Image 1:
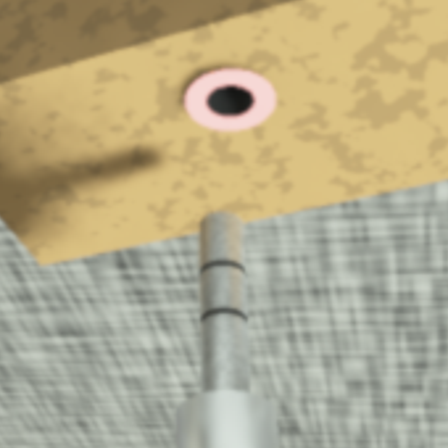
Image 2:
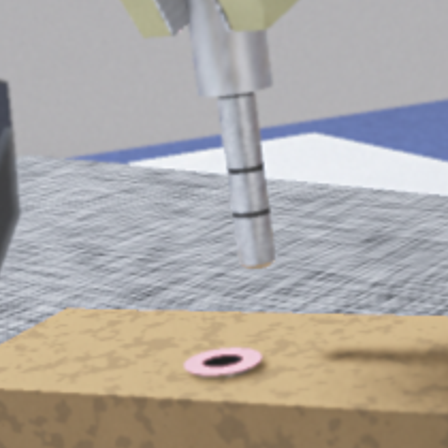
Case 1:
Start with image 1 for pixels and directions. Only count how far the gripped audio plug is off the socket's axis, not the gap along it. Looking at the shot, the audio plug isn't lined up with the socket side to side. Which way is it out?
Left
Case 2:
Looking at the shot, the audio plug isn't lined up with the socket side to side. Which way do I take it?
Right
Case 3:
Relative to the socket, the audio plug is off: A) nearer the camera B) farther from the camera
B
